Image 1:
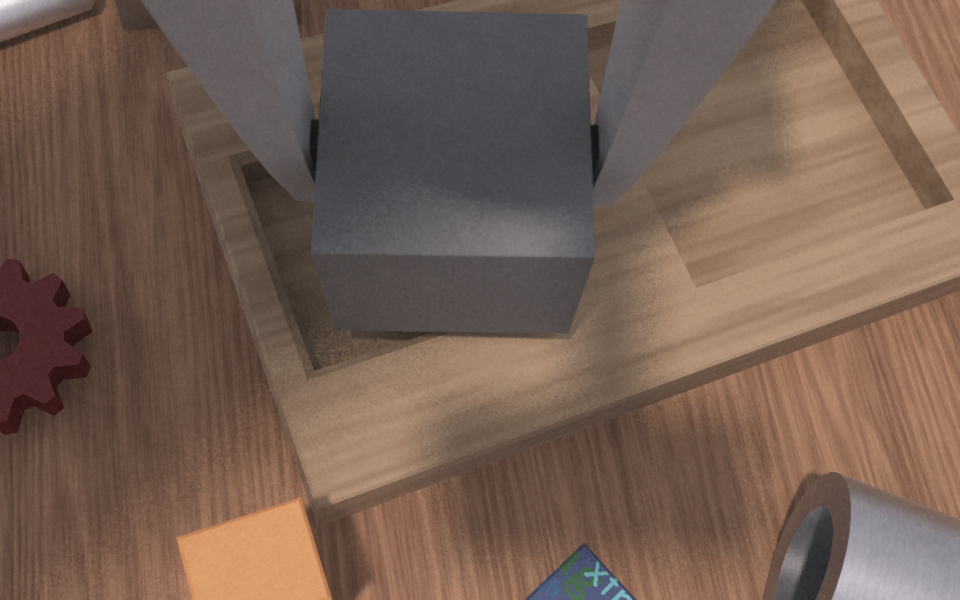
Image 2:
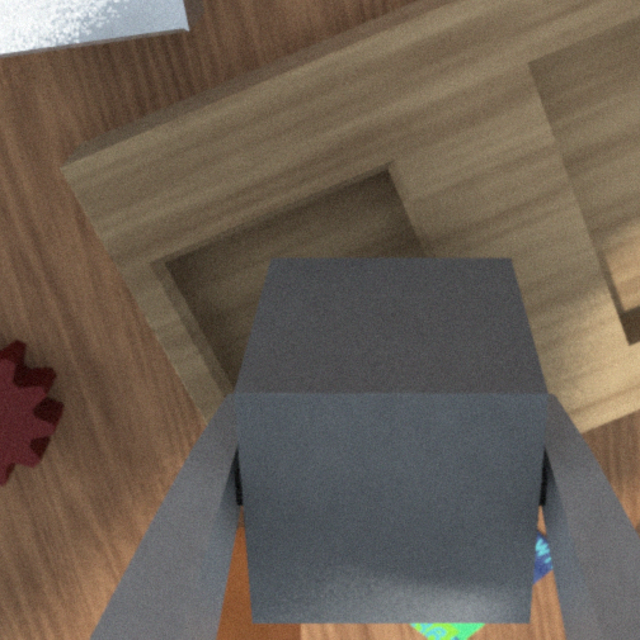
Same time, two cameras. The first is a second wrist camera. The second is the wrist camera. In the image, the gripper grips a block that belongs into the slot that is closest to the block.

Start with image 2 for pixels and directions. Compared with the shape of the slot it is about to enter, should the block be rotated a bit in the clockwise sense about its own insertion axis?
No
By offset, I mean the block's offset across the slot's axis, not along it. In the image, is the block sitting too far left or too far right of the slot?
Right
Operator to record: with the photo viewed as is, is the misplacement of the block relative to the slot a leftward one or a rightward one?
Rightward
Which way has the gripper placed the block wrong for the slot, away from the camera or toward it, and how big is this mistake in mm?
Away from the camera, 5.0 mm.
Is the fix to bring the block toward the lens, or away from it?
Toward the lens, 5.0 mm.
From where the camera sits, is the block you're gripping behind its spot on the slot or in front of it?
Behind
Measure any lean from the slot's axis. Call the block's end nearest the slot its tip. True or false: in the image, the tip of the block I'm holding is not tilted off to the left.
True
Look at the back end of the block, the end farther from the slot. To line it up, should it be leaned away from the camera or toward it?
Toward it
